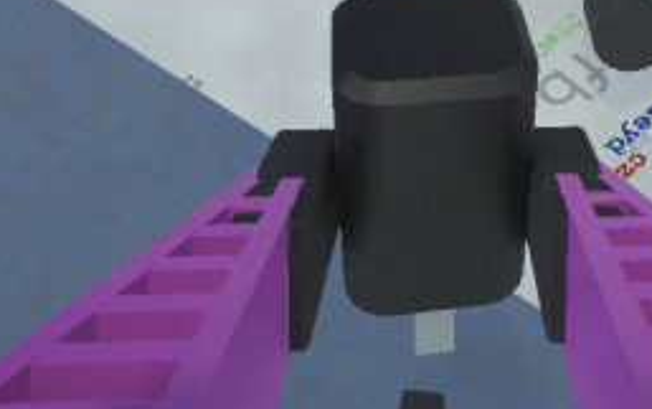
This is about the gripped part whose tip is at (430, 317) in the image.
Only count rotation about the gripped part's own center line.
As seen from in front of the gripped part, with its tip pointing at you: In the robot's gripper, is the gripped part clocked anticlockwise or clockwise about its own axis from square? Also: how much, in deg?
6 degrees clockwise
